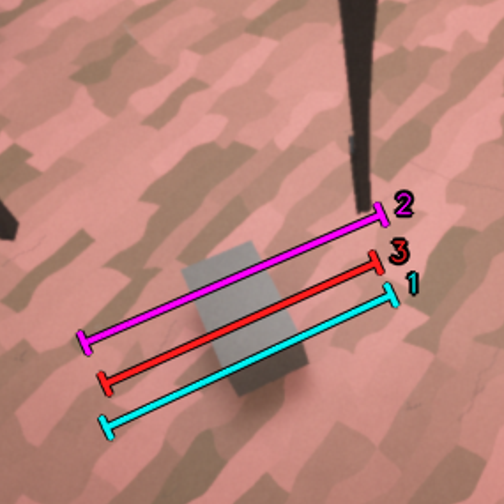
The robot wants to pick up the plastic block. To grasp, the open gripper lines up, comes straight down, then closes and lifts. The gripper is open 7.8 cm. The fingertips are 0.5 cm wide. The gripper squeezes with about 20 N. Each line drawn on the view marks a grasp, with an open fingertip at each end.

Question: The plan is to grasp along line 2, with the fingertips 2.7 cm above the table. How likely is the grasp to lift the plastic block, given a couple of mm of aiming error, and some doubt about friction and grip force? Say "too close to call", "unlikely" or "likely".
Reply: unlikely
